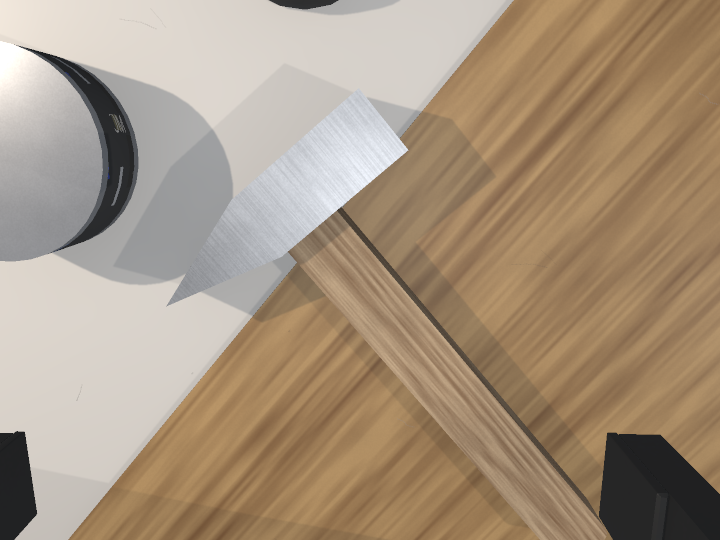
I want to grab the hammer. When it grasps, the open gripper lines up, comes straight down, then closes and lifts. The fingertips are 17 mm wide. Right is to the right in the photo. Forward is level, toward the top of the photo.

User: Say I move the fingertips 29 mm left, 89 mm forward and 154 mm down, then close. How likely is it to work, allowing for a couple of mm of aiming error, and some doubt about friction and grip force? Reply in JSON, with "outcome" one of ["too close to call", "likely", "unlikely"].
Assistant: {"outcome": "unlikely"}

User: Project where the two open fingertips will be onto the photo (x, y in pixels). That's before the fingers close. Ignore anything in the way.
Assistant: (151, 69) and (401, 67)

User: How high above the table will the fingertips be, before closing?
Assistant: 11 mm

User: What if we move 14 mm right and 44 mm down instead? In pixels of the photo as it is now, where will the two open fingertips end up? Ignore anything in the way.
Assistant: (184, 375) and (586, 376)

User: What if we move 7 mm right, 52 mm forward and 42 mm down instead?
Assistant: (136, 173) and (578, 171)

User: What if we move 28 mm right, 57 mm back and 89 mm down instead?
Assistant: (273, 473) and (564, 474)

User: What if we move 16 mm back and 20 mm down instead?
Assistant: (93, 483) and (557, 485)
